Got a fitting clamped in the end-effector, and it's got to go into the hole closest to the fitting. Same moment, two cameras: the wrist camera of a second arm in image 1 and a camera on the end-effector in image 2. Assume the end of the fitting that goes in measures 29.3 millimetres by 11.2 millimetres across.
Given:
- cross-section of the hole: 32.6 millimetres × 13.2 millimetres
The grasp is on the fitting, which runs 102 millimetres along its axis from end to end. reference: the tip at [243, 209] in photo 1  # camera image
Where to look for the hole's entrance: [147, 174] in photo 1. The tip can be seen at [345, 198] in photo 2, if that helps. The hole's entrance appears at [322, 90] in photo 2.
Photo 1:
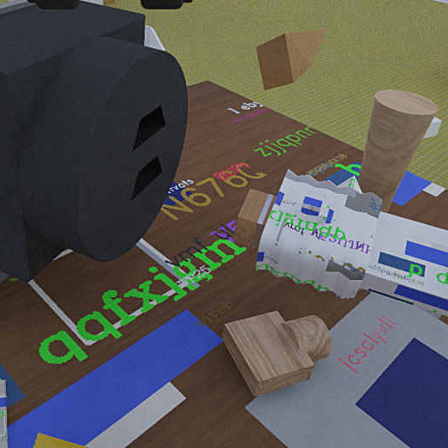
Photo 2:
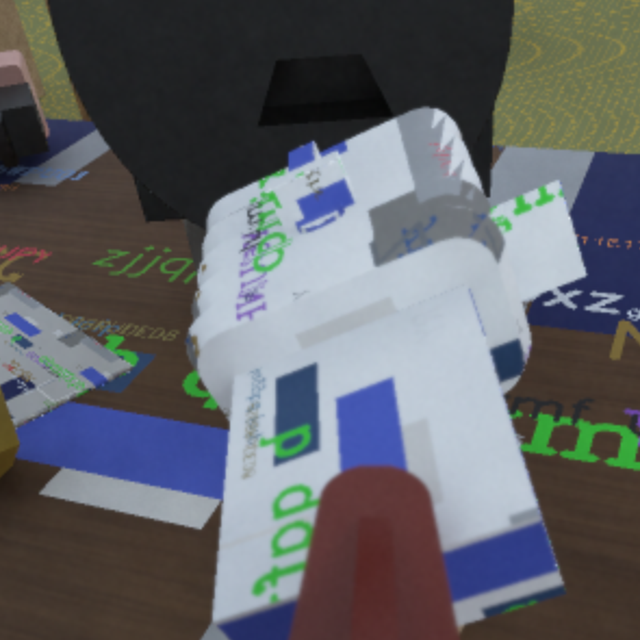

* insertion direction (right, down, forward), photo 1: [-0.90, -0.30, 0.32]
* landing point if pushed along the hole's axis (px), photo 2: [346, 113]
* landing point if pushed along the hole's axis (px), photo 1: [152, 179]
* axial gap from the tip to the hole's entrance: 49.0 mm
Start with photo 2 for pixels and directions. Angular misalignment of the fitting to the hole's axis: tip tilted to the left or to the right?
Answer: left
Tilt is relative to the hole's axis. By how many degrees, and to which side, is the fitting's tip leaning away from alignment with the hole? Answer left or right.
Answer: 3 degrees, left
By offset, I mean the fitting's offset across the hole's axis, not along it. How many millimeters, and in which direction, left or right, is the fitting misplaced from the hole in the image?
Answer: 5.9 mm, right
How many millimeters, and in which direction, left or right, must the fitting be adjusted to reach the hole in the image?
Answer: 5.9 mm, left
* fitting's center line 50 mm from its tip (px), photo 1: [350, 242]
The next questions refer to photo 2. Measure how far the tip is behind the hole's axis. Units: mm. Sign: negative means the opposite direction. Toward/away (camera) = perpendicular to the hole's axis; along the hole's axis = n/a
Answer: 4.2
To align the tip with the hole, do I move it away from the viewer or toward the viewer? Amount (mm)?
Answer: toward, 4.2 mm
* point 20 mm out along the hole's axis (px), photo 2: [319, 119]
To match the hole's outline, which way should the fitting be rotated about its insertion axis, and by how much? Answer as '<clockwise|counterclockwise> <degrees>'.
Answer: clockwise 18
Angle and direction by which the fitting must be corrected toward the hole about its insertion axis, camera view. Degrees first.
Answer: 18° clockwise
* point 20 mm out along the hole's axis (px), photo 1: [184, 187]
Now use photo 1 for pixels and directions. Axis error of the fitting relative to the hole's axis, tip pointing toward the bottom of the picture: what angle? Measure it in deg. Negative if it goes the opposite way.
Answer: 2
